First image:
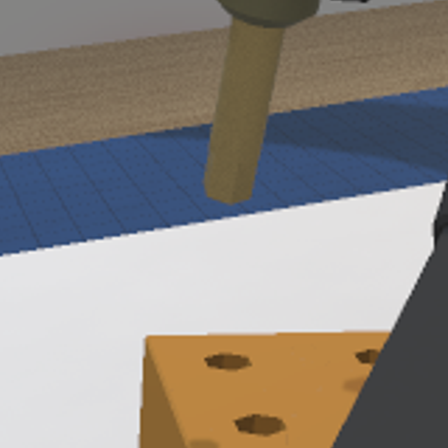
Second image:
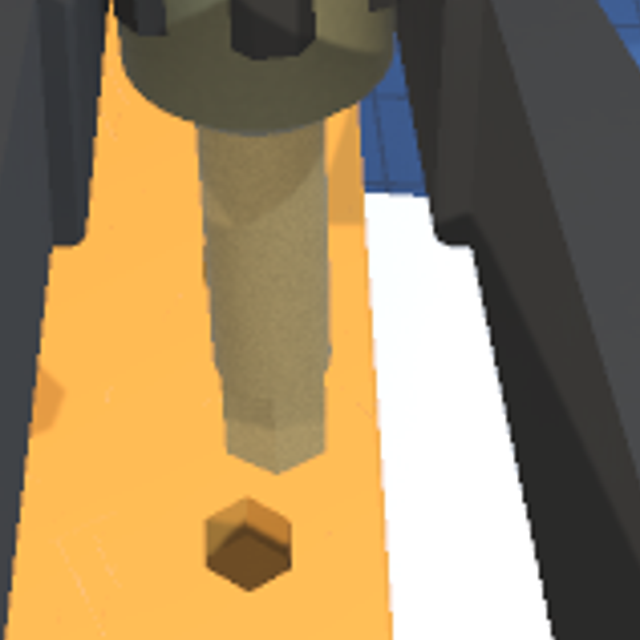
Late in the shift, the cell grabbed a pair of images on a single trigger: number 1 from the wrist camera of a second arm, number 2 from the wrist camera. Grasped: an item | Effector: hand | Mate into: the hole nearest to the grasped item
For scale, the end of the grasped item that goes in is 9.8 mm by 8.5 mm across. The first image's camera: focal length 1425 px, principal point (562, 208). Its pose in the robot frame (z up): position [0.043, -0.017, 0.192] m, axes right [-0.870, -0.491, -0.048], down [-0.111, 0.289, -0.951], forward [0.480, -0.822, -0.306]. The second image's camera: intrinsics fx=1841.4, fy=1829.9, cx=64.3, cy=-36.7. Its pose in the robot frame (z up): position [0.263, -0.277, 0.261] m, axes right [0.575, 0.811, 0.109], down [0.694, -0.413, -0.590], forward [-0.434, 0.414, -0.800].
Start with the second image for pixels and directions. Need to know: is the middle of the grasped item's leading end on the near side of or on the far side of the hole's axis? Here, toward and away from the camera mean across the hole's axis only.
Near side
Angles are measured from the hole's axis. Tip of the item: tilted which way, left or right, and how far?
3° to the right
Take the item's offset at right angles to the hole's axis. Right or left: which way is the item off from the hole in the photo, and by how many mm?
Right, 2.3 mm
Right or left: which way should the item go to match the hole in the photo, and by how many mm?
Left, 2.3 mm
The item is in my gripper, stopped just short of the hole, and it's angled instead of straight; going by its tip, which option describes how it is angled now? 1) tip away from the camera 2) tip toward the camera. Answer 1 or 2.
2
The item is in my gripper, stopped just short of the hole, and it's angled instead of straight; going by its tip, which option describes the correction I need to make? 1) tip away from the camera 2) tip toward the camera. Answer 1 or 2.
1
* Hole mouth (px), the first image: (228, 361)
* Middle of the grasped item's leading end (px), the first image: (226, 193)
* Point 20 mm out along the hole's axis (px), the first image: (234, 265)
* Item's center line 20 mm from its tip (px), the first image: (243, 103)
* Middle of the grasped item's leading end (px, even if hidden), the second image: (275, 434)
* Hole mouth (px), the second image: (248, 543)
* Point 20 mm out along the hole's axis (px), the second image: (249, 469)
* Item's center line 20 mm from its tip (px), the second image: (267, 266)
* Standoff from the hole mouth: 33.9 mm
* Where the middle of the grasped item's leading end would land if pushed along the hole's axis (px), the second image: (270, 566)
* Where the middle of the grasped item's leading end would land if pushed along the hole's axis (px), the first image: (215, 358)
